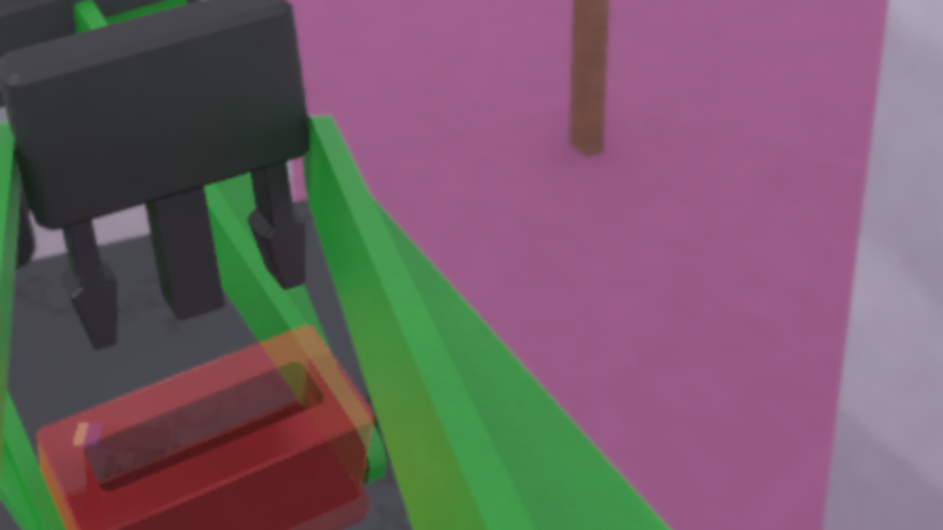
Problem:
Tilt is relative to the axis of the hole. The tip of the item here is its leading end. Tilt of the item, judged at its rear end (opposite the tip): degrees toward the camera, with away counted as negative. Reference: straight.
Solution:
-17°
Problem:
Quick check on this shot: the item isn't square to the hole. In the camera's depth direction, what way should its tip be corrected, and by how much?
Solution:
Away from the camera, 17°
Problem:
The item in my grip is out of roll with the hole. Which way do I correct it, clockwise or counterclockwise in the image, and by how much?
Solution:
Counterclockwise, by 6°.
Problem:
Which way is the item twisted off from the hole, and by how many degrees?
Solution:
Clockwise, 6°
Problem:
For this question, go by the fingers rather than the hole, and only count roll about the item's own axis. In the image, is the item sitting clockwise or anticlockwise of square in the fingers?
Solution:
anticlockwise
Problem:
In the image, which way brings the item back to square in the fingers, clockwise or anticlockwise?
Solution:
clockwise
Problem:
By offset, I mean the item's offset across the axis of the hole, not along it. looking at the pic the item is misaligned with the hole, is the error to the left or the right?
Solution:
to the left
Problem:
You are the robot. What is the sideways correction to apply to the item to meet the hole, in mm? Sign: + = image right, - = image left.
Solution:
+2 mm
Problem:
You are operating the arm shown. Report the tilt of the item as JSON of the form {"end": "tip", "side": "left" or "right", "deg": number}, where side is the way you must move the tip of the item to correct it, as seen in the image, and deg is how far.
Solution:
{"end": "tip", "side": "left", "deg": 10}
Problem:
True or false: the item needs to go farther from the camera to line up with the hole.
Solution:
False
